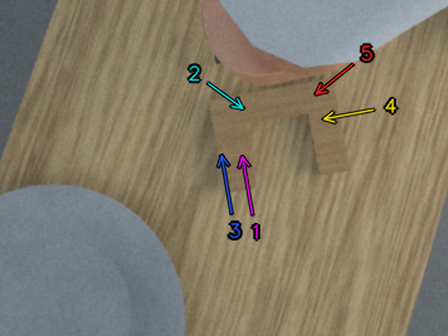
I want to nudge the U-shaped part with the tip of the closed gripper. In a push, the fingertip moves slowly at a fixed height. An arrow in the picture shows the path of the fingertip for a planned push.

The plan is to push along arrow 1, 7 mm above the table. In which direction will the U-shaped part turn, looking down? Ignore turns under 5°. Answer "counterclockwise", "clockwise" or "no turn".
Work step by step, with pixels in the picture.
The push goes from (252, 214) to (242, 156).
In the picture, it goes mostly up.
The center of mass is at (277, 126).
The push's line passes left of the center of mass.
Pushing up, left of the center of mass, turns it clockwise.
Answer: clockwise
